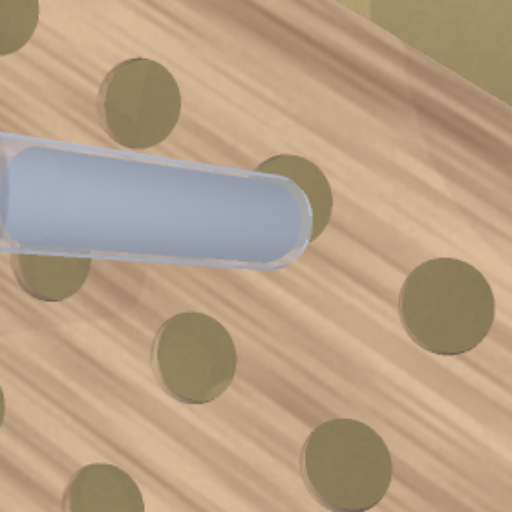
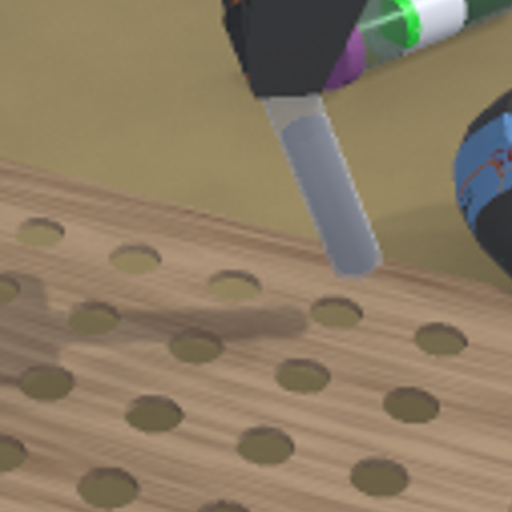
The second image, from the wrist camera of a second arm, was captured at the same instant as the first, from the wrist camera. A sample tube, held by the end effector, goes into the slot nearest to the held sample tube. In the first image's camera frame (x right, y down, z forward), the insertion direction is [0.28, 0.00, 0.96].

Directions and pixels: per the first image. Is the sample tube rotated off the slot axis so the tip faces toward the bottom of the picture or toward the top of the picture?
Down

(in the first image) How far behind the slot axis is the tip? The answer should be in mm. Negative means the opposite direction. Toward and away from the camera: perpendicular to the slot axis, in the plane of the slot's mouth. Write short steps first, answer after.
The first image: tip at (279, 223), slot at (286, 201)
The second image: tip at (359, 266), slot at (335, 312)
Let g be the gap along the axis, d the offset away from the first image's camera, and s the offset downward in the first image
s ≈ 2.0 mm
In the first image it looks 0.8 mm out along the axis: 0.29 g + 0.96 d - 0.02 s = 0.8
In the second image it looks 8.1 mm out along the axis: 0.8 g - 0.25 d - 0.55 s = 8.1
Solving: g = 10.8 mm, d = -2.4 mm
Answer: -2.4

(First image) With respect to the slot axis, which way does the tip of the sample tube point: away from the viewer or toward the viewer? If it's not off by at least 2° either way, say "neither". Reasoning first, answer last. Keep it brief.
If it were straight, the sample tube would be seen about 17° from end-on
It's seen about 40° from end-on
Its rear end leans 40 - 17 = 23° away from the viewer, so its tip points toward the viewer
Answer: Toward

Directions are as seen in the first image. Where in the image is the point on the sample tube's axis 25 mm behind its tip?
(65, 199)

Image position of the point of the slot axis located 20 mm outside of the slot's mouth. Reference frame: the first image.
(217, 206)

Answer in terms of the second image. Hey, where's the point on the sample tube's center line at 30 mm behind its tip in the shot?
(299, 120)

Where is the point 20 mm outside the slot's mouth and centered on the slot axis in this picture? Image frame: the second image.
(347, 216)

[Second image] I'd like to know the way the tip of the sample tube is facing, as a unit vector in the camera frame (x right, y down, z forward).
[0.29, 0.79, 0.54]

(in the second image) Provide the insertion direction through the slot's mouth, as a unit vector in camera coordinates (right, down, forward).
[-0.12, 0.83, 0.54]

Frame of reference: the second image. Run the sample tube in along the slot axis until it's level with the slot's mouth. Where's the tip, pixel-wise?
(352, 317)

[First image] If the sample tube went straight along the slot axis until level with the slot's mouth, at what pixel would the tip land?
(311, 219)

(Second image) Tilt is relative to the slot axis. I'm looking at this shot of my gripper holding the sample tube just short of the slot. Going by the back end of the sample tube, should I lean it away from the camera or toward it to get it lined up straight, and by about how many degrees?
Away from the camera, 2°

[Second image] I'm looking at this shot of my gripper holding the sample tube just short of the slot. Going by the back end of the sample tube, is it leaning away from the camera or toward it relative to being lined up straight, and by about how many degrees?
Toward the camera, 2°

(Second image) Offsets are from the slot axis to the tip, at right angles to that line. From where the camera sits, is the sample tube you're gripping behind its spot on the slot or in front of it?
In front
